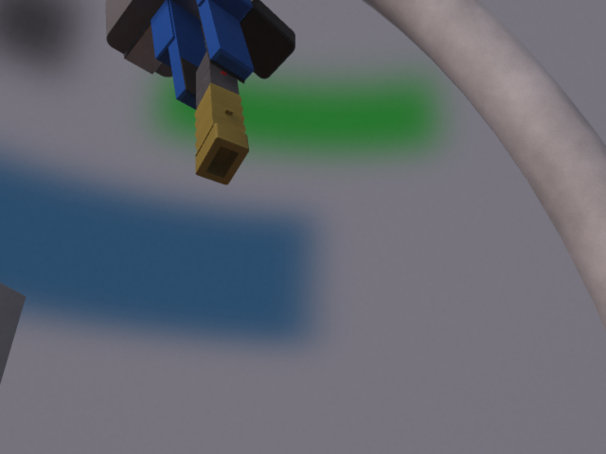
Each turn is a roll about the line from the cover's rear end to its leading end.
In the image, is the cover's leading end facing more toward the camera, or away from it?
toward
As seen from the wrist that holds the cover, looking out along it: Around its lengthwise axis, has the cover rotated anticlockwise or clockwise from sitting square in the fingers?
clockwise
